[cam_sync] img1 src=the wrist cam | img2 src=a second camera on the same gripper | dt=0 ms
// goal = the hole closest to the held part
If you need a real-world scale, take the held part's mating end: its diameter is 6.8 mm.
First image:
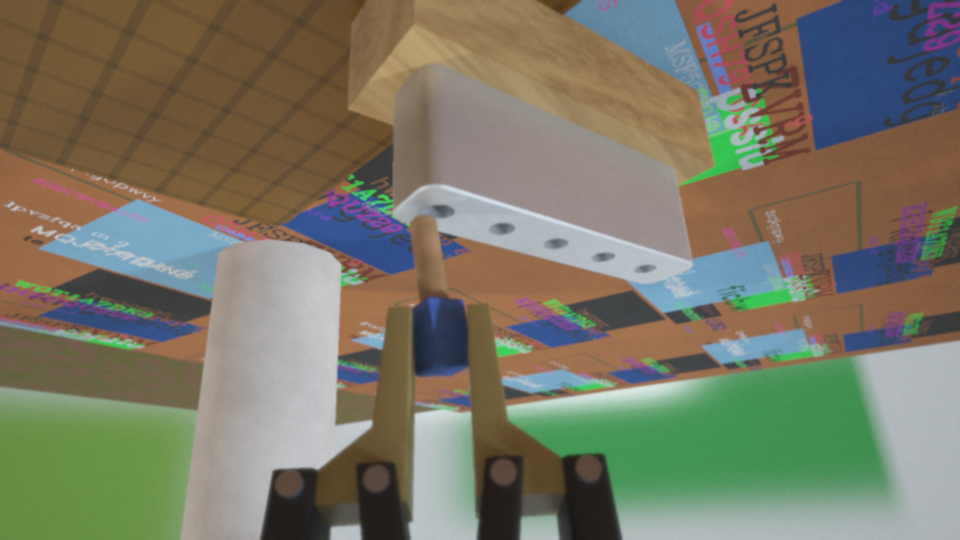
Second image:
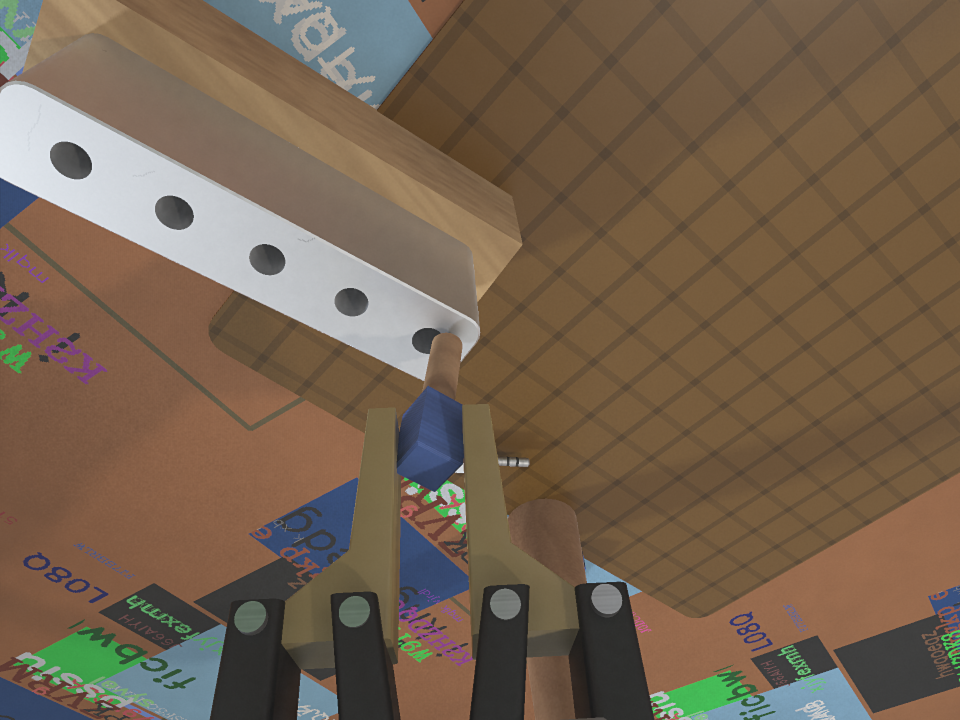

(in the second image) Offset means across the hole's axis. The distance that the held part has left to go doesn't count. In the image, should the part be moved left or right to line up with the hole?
Left
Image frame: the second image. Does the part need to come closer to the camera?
No.
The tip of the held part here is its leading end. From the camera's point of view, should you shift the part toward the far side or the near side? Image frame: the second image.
The far side
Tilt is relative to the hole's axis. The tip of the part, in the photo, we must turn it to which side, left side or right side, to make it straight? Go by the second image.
left
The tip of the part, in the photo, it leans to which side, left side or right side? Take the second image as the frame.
right
